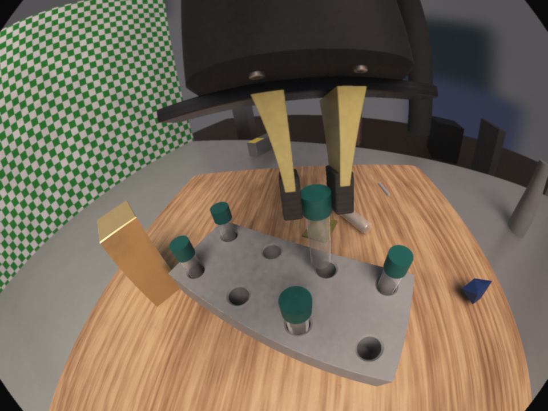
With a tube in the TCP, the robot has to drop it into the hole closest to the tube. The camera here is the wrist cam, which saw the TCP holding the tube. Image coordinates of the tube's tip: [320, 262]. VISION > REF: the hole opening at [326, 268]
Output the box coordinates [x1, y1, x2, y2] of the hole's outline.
[315, 260, 336, 276]

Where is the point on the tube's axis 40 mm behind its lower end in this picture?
[316, 209]

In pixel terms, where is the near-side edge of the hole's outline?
[325, 276]

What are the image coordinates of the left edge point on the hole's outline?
[315, 267]

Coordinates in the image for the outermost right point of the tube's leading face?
[329, 262]

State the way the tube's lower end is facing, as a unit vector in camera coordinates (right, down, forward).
[0.20, 0.80, 0.56]

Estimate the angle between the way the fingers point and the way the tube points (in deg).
15°

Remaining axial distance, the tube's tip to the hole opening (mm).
6.9 mm

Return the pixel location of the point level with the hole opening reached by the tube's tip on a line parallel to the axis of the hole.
[320, 268]

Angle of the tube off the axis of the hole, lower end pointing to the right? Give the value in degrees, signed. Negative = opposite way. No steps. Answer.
4

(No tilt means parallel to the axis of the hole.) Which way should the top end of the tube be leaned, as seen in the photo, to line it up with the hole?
Right

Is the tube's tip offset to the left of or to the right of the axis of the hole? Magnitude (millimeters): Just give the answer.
left, 3.5 mm

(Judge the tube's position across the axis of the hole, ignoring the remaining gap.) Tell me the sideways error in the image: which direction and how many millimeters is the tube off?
Left, 3.5 mm
